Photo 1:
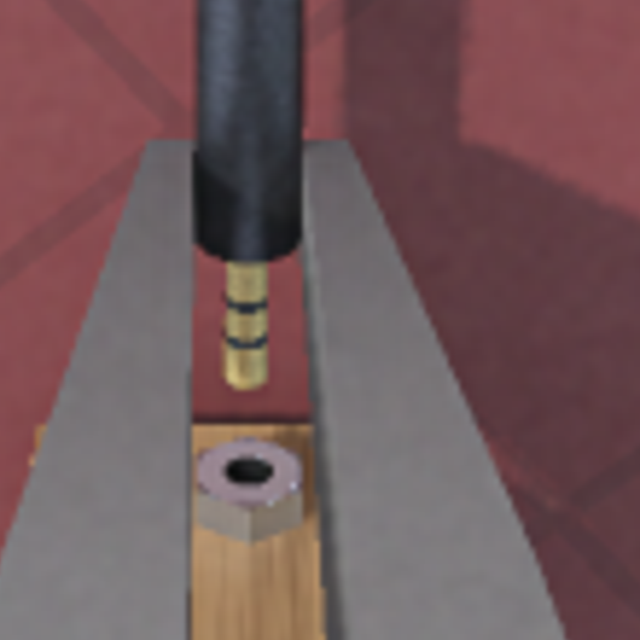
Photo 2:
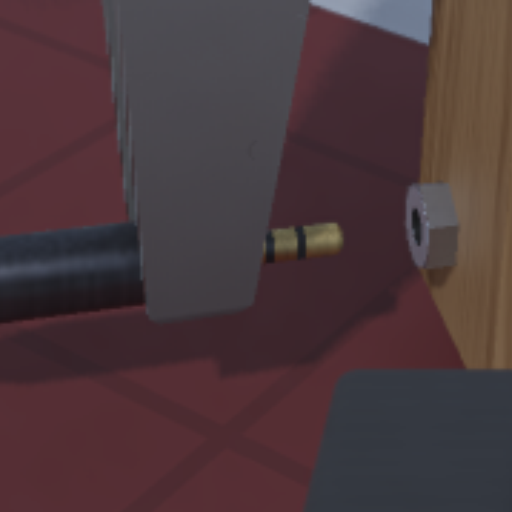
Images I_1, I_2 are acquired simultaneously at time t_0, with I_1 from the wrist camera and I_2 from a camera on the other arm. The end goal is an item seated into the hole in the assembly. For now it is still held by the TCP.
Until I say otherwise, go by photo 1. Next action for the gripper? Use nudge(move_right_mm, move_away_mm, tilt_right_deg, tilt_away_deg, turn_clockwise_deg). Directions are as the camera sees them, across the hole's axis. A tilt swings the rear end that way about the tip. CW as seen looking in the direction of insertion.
nudge(0.3, 0.0, 0, 0, 0)
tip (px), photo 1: x=245, y=381
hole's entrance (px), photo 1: x=248, y=471
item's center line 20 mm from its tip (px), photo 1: x=248, y=171
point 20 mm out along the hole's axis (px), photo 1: x=250, y=267
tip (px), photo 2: x=340, y=238
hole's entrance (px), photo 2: x=417, y=226
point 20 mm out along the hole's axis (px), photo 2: x=241, y=249
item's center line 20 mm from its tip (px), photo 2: x=158, y=260
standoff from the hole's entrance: 9.0 mm
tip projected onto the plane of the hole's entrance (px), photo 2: x=417, y=228
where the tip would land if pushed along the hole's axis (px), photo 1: x=244, y=471
